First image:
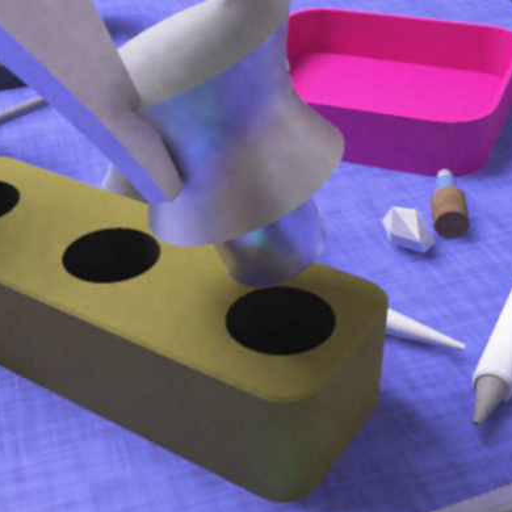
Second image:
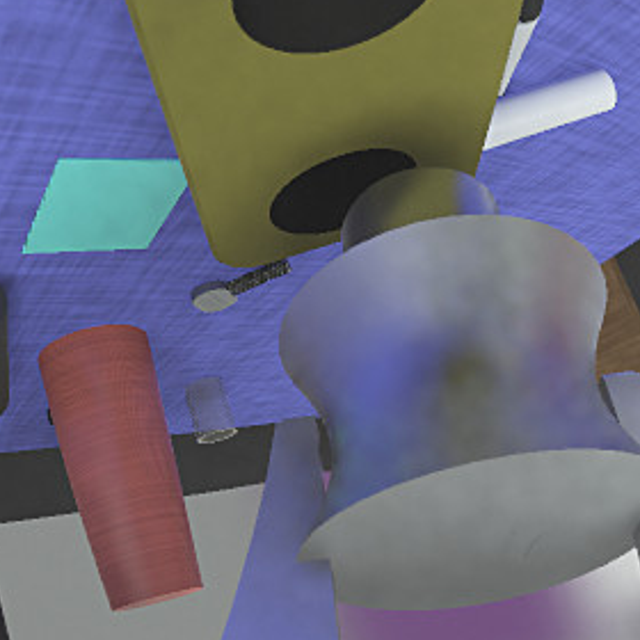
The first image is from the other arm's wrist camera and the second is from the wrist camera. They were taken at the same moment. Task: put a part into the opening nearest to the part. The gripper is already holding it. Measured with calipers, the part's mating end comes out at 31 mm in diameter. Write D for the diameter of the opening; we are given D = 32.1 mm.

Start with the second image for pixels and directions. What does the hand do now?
Swing the part's rear end 7.2° right and 20.3° away from the camera, pivoting on its tip. Move the part 12 mm left and 5 mm away from the camera. Then push it straight in.
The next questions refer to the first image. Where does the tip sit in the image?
(278, 253)
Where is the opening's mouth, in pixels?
(280, 319)
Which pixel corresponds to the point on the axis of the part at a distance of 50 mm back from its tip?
(207, 104)
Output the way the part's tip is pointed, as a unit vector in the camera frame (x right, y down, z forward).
[0.40, 0.72, 0.56]
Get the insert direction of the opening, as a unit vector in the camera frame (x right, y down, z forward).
[0.04, 0.78, 0.63]
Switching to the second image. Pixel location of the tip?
(419, 223)
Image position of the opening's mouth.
(344, 194)
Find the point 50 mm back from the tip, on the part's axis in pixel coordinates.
(472, 452)
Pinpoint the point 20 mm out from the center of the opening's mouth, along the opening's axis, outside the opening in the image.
(376, 279)
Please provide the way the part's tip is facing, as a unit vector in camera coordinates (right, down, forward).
[-0.07, -0.79, 0.61]
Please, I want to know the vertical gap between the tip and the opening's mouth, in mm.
14 mm
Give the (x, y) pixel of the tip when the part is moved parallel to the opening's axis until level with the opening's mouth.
(394, 162)
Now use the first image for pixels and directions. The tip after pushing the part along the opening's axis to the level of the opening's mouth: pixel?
(278, 292)
